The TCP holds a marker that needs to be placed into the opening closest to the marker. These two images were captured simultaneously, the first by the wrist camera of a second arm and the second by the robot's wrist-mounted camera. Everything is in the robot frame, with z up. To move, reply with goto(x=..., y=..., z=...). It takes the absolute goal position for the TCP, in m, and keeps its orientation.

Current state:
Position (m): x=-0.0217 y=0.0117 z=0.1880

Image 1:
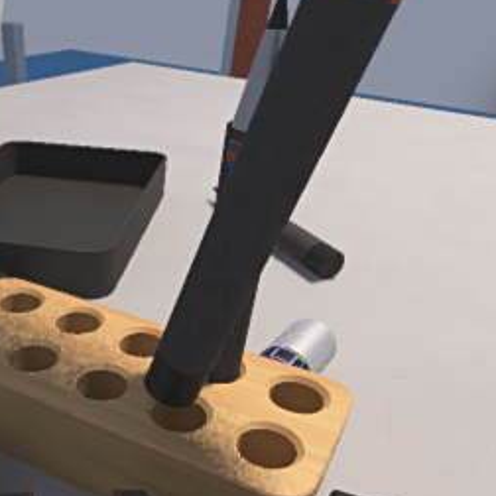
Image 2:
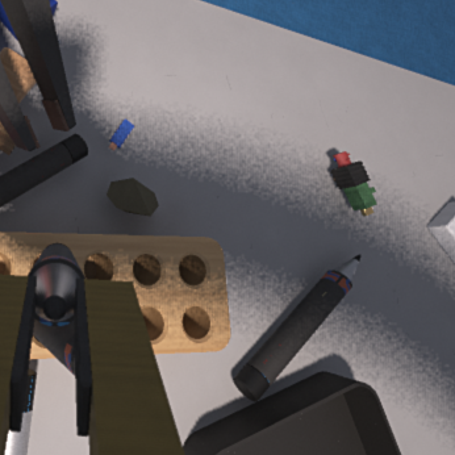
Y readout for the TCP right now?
0.0117 m
